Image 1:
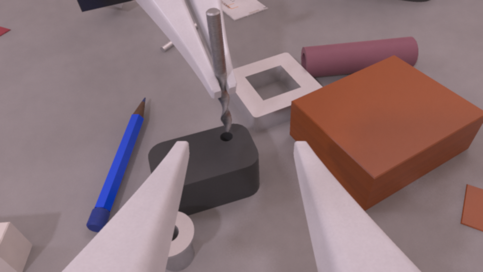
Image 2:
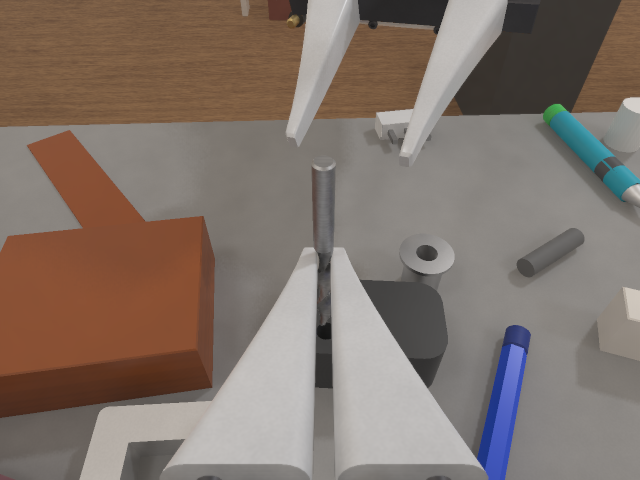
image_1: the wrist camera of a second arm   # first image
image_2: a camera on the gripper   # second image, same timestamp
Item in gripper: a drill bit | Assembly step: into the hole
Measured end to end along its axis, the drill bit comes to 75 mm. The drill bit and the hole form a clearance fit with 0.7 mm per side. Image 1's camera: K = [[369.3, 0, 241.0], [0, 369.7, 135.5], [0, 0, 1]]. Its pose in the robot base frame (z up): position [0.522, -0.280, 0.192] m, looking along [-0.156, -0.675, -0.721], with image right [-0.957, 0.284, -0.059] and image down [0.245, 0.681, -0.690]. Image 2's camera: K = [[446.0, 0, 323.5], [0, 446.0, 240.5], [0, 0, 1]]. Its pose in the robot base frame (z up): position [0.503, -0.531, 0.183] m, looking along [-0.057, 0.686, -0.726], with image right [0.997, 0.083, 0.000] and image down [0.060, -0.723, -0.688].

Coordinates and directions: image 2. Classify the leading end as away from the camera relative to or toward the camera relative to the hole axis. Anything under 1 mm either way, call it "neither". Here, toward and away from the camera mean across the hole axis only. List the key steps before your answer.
Image 2: leading end at (323, 319), hole at (326, 331)
Image 1: leading end at (227, 128), hole at (226, 136)
Let g be the gap along the axis, d the offset away from image 2's camera, and s the offset to the right in image 2
s ≈ -1.0 mm
In image 2 it looks 4.5 mm out along the axis: 0.53 g + 0.85 d = 4.5
In image 1 it looks 4.9 mm out along the axis: 0.69 g - 0.7 d - 0.18 s = 4.9
Solving: g = 7.5 mm, d = 0.6 mm
Answer: neither
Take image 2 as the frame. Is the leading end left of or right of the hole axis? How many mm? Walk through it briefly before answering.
Leading end at (323, 319), hole at (326, 331)
Gap along the axis ≈ 7.5 mm
Pushed straight in, it lands at (323, 329)
Its miss has a component of 2.5 px left
Scale that way ≈ 2.51 px/mm
Offset = 2.5 / 2.51 = 1.0 mm
Answer: 1.0 mm left
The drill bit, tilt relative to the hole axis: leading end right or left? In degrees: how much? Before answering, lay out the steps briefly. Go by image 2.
Leading end at (323, 319)
50 mm back along its center line: (323, 227)
If it were straight, that would be at (323, 227)
The difference has a component of 0.0 px right
At about 3.27 px/mm, that's 0.0 / 3.27 = 0.0 mm
Its back end leans asin(0.0 / 50) = 0° that way
Answer: 0°
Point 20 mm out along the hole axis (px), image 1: (223, 112)
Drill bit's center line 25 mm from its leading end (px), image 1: (223, 95)
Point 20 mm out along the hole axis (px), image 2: (326, 301)
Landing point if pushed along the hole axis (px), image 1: (228, 136)
